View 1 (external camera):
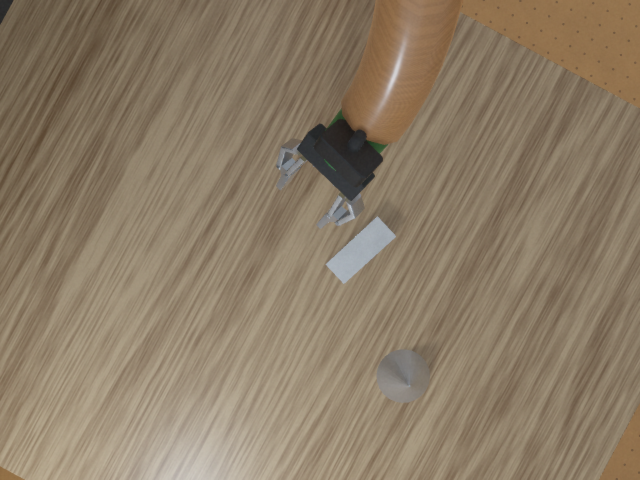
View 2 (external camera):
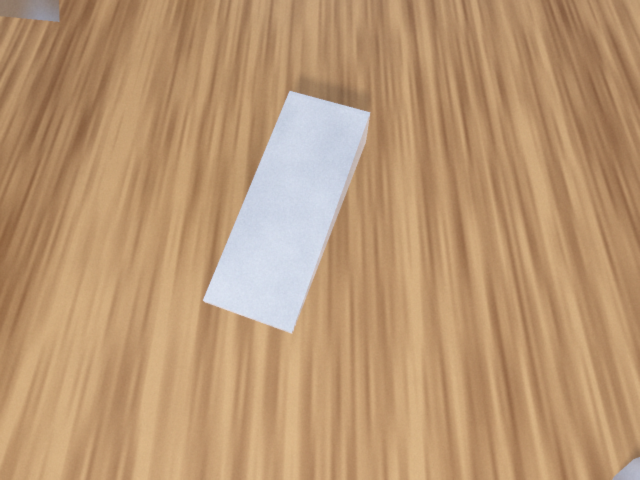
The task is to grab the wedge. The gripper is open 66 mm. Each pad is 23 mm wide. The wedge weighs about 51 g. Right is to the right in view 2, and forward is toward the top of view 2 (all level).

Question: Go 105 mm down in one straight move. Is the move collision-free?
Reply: No.
